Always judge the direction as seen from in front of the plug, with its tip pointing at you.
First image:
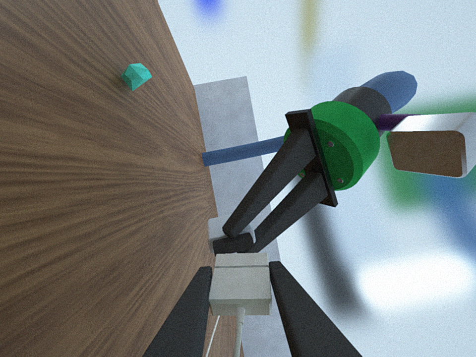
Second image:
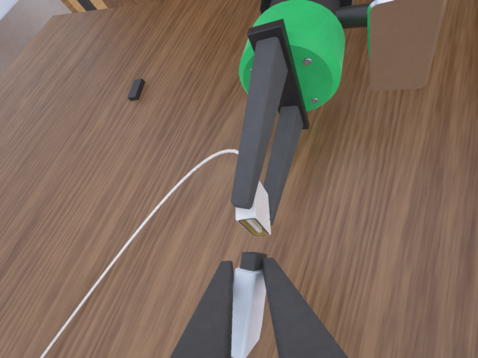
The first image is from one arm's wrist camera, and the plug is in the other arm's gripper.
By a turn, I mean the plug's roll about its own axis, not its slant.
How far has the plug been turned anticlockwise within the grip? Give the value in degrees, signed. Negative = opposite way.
-18
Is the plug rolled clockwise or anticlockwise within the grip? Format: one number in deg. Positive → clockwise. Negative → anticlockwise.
18
